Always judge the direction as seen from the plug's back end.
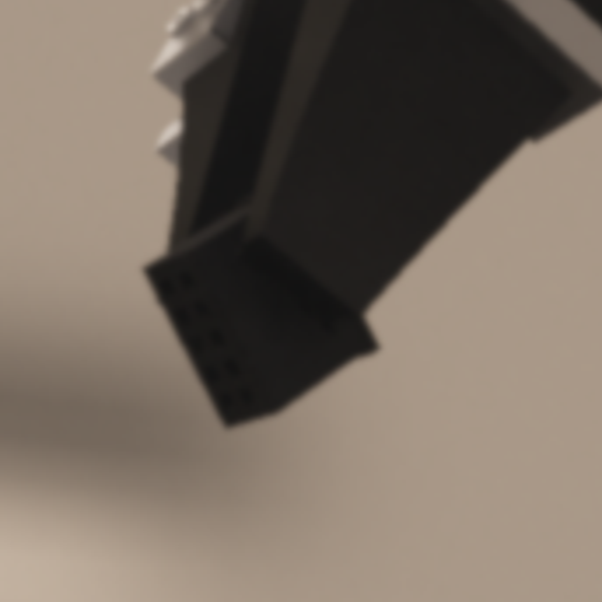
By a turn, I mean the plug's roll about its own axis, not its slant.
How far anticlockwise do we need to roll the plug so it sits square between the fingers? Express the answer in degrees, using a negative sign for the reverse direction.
-8

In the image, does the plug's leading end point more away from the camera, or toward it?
Toward
